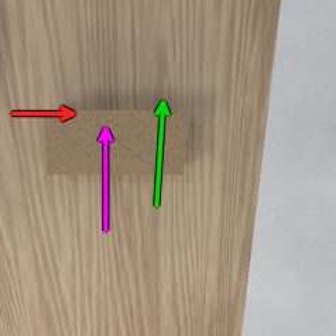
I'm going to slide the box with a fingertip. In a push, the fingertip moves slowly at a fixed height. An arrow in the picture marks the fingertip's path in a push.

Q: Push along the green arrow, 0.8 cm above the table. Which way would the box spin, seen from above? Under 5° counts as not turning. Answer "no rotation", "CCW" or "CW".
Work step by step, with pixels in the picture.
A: The push goes from (156, 205) to (163, 102).
In the picture, it goes mostly up.
The center of mass is at (115, 143).
The push's line passes right of the center of mass.
Pushing up, right of the center of mass, turns it counterclockwise.
Answer: CCW
